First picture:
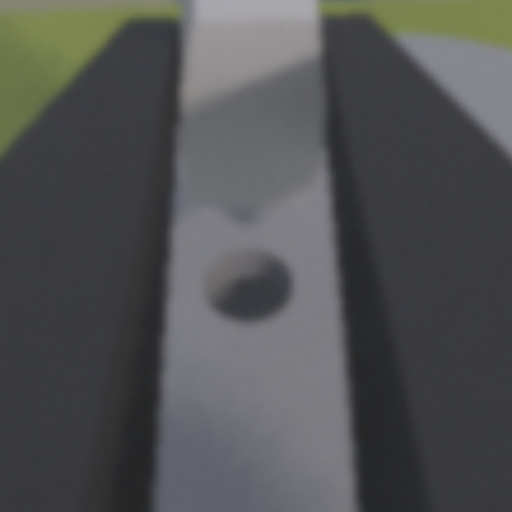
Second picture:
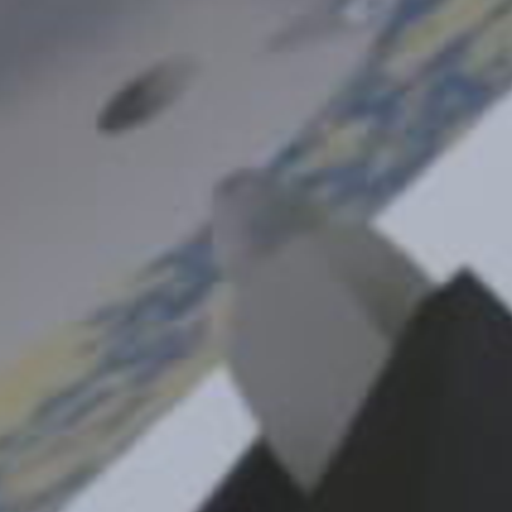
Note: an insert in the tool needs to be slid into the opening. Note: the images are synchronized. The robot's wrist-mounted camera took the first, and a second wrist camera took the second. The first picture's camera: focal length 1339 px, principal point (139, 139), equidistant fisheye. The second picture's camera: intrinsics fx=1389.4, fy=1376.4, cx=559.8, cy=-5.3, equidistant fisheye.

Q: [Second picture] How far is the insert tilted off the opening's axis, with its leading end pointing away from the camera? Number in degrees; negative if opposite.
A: -1.2

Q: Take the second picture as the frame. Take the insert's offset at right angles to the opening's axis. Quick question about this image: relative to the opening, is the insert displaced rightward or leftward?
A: It's displaced rightward.

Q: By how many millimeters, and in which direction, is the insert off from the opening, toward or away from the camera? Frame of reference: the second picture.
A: 3.5 mm away from the camera

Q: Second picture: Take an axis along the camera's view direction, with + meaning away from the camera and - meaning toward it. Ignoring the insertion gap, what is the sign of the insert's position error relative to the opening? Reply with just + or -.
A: +

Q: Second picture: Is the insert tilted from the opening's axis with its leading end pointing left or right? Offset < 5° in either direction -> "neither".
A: neither

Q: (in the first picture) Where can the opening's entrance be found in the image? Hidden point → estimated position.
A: (248, 285)

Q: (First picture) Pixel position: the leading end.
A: (246, 210)

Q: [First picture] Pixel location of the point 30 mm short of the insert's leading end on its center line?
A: (250, 29)

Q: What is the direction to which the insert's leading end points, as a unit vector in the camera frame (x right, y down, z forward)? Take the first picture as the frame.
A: [0.04, 0.68, 0.73]

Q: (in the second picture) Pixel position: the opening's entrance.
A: (149, 95)

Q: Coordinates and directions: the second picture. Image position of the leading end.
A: (231, 180)

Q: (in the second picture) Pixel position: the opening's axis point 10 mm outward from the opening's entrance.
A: (209, 180)

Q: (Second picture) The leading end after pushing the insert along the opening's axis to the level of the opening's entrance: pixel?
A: (170, 95)

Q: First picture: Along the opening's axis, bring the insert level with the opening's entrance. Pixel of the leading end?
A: (247, 260)

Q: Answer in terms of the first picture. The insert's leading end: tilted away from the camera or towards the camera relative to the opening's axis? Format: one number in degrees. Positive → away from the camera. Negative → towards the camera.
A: -0.5
